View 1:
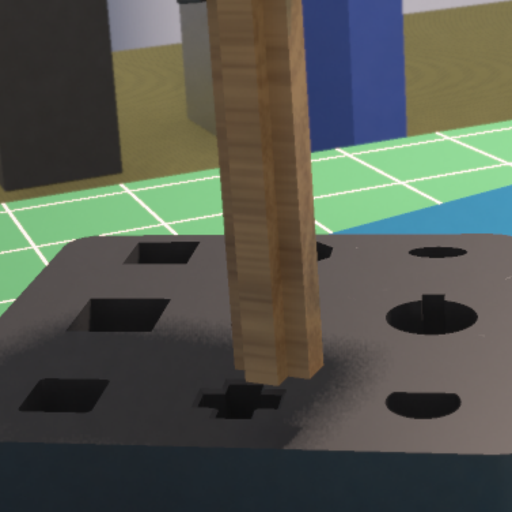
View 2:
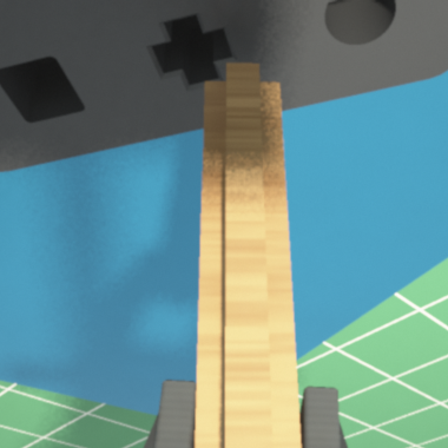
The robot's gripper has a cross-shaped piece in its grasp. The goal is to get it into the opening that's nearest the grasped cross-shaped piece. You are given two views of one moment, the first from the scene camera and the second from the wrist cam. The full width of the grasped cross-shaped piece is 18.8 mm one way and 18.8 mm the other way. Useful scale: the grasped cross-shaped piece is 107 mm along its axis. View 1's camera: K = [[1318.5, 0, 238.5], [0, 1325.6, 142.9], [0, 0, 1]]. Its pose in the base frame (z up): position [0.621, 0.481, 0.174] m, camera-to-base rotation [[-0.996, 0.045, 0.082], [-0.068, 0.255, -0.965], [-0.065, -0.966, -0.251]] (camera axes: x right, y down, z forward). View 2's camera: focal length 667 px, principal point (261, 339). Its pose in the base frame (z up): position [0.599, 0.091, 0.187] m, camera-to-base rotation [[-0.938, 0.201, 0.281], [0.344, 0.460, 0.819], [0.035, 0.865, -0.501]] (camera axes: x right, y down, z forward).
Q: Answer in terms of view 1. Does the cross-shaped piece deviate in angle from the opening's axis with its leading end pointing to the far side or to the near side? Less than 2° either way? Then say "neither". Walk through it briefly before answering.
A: Leading end at (279, 367)
50 mm back along its center line: (264, 156)
If it were straight, that would be at (266, 157)
The difference has a component of 0.6 px to the far side
At about 1.19 px/mm, that's 0.6 / 1.19 = 0.5 mm
Its tail end leans asin(0.5 / 50) = 1° that way, so its leading end points to the near side
Final answer: neither
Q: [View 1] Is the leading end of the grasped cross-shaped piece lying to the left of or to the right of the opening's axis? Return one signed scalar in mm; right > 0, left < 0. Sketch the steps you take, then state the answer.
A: Leading end at (279, 367), opening at (239, 398)
Gap along the axis ≈ 11.3 mm
Pushed straight in, it lands at (281, 412)
Its miss has a component of 41.6 px right
Scale that way ≈ 4.24 px/mm
Offset = 41.6 / 4.24 = 9.8 mm
Final answer: 9.8
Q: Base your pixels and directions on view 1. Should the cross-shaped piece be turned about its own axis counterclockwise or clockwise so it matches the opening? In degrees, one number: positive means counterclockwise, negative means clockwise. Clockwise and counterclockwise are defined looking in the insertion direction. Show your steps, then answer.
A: Across its leading end, its midline runs from (242, 362) to (316, 372)
Matched to the opening, that would run from (239, 366) to (319, 367)
So it's rolled about 16° clockwise
Final answer: 16
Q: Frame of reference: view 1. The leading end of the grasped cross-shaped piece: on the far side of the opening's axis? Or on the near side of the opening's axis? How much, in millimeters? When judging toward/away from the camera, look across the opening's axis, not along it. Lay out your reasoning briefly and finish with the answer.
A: View 1: leading end at (279, 367), opening at (239, 398)
View 2: leading end at (242, 94), opening at (192, 54)
Let g be the gap along the axis, d the offset away from view 1's camera, and s the offset to the right in view 1
s ≈ 9.8 mm
In view 1 it looks 6.4 mm out along the axis: 0.9 g + 0.43 d - 0.01 s = 6.4
In view 2 it looks 8.7 mm out along the axis: 0.6 g - 0.69 d - 0.41 s = 8.7
Solving: g = 11.3 mm, d = -8.6 mm
Final answer: Near side, 8.6 mm
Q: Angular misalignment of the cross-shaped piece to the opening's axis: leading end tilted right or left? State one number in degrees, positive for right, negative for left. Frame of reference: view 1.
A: 0
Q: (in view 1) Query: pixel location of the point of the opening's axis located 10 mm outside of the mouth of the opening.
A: (236, 359)
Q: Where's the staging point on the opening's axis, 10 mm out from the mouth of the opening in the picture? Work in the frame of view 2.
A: (191, 80)
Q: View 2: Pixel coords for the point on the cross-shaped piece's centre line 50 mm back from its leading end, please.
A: (244, 249)
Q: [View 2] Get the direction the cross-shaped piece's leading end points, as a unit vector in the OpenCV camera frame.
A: [-0.02, -0.86, 0.51]
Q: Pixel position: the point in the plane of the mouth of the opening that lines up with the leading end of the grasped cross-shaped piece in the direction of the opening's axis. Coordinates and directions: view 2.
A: (241, 65)
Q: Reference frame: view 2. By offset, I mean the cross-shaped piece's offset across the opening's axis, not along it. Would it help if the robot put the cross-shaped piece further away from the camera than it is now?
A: No
